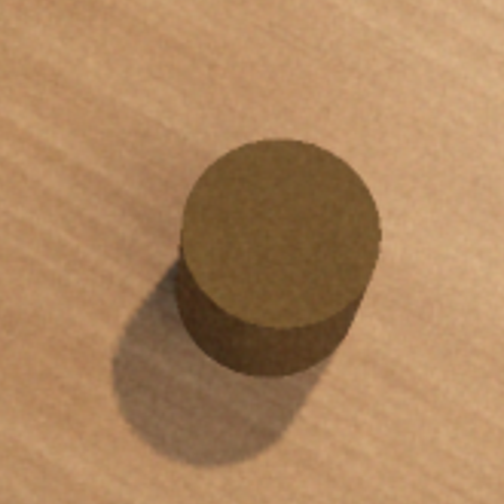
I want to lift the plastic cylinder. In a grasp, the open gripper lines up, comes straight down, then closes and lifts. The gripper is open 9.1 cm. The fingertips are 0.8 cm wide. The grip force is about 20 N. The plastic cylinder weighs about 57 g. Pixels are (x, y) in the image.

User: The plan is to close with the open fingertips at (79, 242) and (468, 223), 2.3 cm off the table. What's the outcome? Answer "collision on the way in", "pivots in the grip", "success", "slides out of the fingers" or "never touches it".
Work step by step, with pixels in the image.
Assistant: Way in: clear.
The fingers overlap it by 1.7 cm from their tips.
Width at the pads: 4.3 cm
Once gripped, the pads press on it about 10° from head-on.
Weight: about 57 g
Center of mass: (273, 262), 0.6 cm horizontally from the middle of where it's gripped
The pads can hold that.
Answer: success
